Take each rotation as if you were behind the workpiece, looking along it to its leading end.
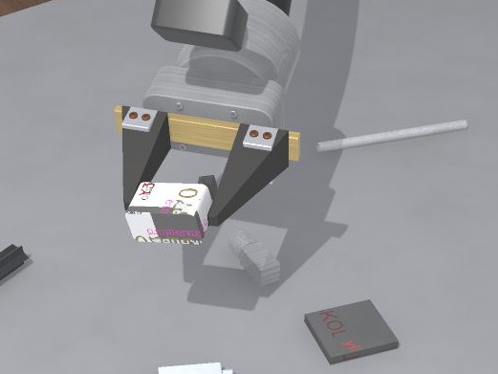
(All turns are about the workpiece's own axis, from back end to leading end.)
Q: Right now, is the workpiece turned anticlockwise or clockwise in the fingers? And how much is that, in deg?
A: 10.2° clockwise
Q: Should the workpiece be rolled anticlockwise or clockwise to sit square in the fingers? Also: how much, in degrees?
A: 10.2° anticlockwise
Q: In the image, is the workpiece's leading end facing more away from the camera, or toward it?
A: toward
